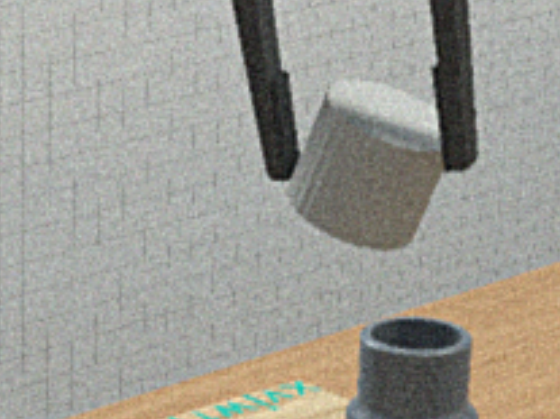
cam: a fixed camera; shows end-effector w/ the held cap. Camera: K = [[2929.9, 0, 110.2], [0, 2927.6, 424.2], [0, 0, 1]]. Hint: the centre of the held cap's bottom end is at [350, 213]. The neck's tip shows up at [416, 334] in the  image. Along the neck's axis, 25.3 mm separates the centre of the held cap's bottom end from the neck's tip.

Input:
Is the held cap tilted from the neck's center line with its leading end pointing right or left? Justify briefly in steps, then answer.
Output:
Leading end at [350, 213]
20 mm back along its center line: [383, 135]
If it were straight, that would be at [354, 125]
The difference has a component of 29.6 px right
At about 4.64 px/mm, that's 29.6 / 4.64 = 6.4 mm
Its upper end leans asin(6.4 / 20) = 19° that way, so its leading end points left
Answer: left
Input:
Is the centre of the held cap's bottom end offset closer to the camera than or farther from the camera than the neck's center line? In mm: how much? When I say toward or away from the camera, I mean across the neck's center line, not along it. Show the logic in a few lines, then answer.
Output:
Leading end at [350, 213], neck at [416, 334]
Gap along the axis ≈ 25.3 mm
Pushed straight on, it lands at [345, 321]
Its miss has a component of 9.3 px farther from the camera
Scale that way ≈ 1.53 px/mm
Offset = 9.3 / 1.53 = 6.1 mm
Answer: 6.1 mm farther
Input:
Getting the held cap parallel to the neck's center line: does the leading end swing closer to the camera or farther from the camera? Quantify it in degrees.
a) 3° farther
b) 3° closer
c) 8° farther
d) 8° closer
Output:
d
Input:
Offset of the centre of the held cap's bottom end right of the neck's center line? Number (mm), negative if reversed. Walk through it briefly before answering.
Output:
Leading end at [350, 213], neck at [416, 334]
Gap along the axis ≈ 25.3 mm
Pushed straight on, it lands at [345, 321]
Its miss has a component of 71.4 px left
Scale that way ≈ 4.54 px/mm
Offset = 71.4 / 4.54 = 15.7 mm
Answer: -15.7
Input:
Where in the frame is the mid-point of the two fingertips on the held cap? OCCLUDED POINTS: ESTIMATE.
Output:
[372, 172]
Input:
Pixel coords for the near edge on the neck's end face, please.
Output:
[415, 353]
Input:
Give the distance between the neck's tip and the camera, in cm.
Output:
64.9 cm
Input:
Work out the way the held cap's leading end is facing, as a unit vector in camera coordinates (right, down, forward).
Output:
[-0.32, 0.80, 0.50]
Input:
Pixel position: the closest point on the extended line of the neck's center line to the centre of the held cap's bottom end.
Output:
[422, 224]
